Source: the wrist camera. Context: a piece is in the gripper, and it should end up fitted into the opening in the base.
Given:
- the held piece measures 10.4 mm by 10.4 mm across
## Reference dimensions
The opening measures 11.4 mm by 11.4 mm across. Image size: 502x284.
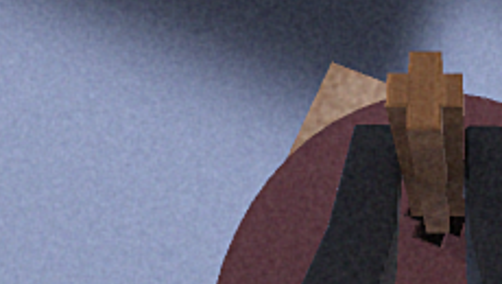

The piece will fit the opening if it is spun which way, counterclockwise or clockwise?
clockwise
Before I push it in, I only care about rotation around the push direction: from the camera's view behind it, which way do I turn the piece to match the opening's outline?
Clockwise
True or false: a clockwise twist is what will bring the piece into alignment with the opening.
True
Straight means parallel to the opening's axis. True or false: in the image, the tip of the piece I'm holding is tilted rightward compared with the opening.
True
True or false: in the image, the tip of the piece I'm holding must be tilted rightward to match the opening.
False
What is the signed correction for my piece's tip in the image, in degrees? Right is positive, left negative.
-2°
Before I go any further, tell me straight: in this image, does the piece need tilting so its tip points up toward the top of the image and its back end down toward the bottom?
No
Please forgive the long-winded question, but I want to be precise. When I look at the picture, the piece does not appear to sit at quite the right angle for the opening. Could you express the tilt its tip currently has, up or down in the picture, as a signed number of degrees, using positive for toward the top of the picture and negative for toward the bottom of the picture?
+4°
